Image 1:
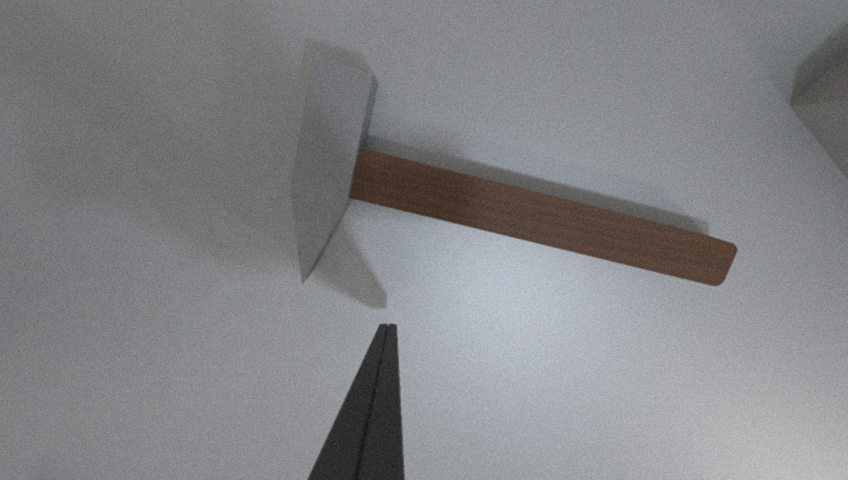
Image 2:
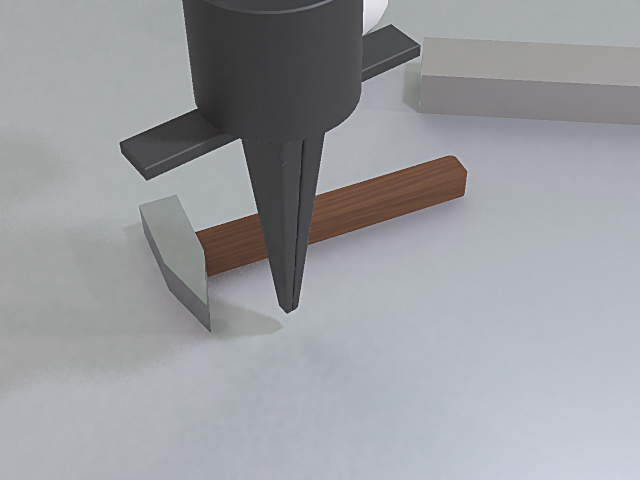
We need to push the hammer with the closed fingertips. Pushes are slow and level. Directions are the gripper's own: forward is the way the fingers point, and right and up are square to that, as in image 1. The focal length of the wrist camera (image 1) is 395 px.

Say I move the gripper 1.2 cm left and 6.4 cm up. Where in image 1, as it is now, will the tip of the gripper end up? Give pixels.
[356, 166]

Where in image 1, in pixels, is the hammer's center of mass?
[356, 166]

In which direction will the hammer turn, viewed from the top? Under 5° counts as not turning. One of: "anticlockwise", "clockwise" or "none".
none
